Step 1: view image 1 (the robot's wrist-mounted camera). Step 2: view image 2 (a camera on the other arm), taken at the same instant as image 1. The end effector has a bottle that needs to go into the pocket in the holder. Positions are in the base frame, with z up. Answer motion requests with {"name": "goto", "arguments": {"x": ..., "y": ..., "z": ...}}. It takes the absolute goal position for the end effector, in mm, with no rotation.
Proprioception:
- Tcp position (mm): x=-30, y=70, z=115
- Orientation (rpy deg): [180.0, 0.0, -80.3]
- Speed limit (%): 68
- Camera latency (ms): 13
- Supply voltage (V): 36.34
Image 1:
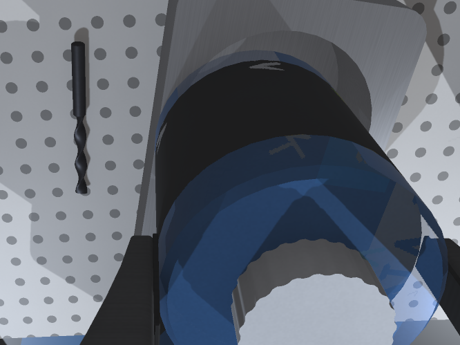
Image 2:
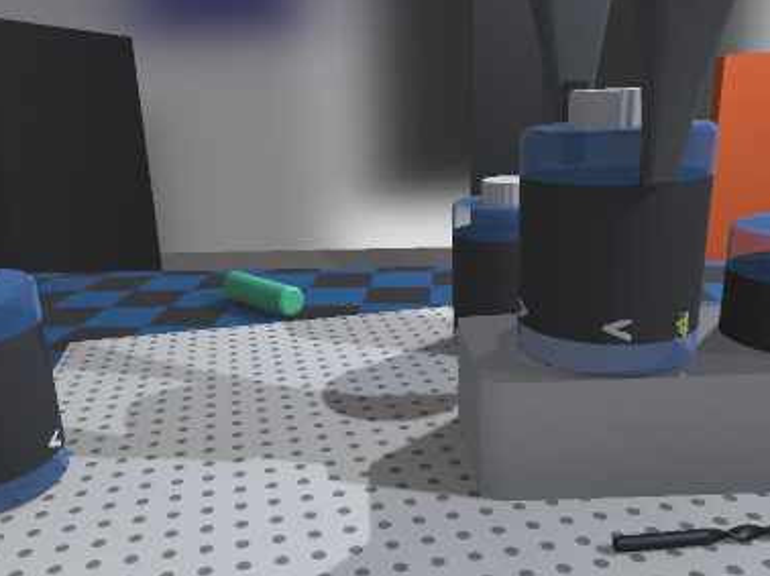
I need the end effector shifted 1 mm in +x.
{"name": "goto", "arguments": {"x": -29, "y": 70, "z": 115}}
